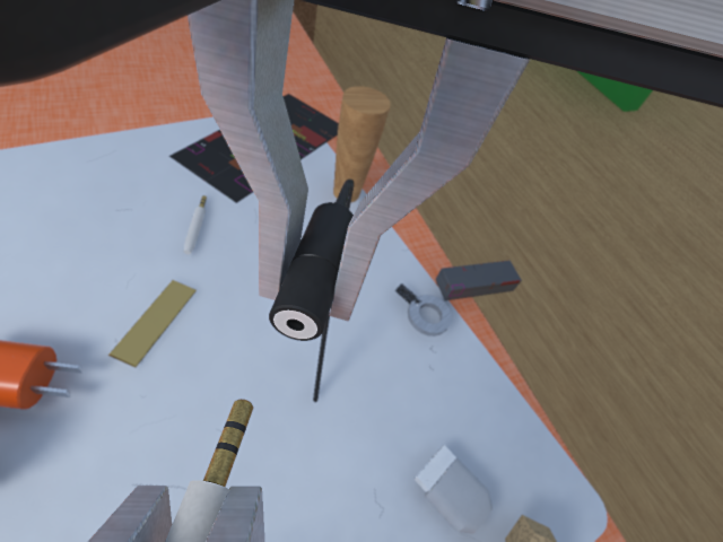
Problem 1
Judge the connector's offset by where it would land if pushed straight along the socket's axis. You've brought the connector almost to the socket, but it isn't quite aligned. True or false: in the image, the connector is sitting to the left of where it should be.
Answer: True
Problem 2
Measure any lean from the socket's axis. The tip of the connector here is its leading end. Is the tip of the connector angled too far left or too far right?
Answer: Too far left
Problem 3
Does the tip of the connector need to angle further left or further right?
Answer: Further right
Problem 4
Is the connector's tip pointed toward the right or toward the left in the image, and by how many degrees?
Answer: Toward the left, 2°
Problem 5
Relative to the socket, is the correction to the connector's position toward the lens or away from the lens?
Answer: Away from the lens
